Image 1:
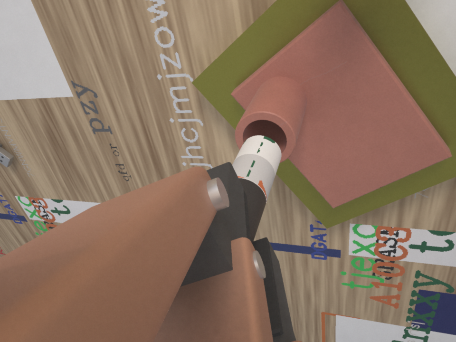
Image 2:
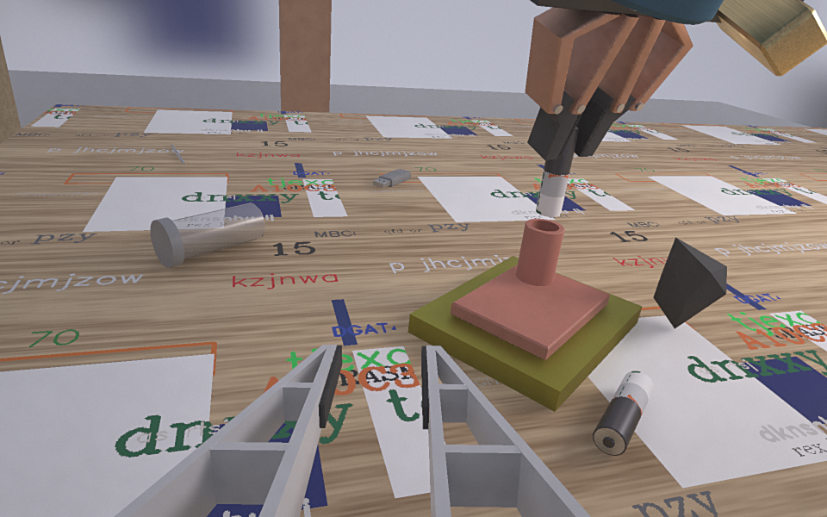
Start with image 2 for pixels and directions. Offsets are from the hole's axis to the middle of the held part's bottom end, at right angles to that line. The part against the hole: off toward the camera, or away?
toward the camera
